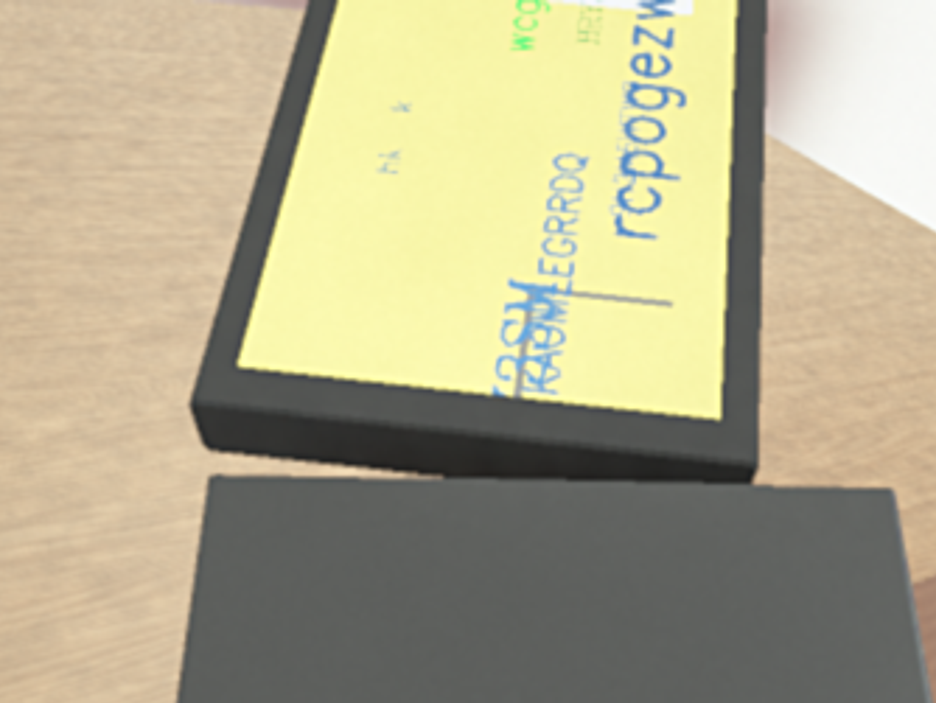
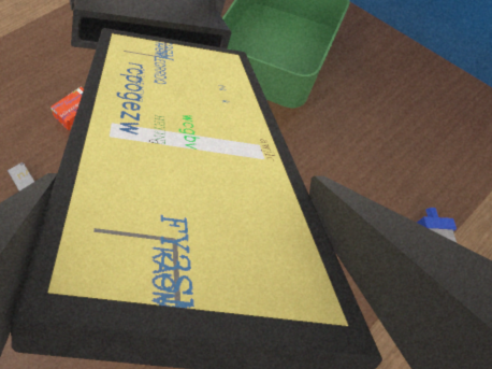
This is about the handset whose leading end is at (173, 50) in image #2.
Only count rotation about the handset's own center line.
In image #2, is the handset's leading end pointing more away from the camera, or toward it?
away
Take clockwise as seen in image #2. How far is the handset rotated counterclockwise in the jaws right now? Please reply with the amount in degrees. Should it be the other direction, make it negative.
-9
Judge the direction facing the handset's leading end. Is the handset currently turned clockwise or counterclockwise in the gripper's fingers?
counterclockwise
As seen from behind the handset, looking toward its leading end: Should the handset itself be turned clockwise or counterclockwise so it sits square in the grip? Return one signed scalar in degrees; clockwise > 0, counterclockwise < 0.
-9
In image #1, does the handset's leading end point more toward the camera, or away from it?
toward
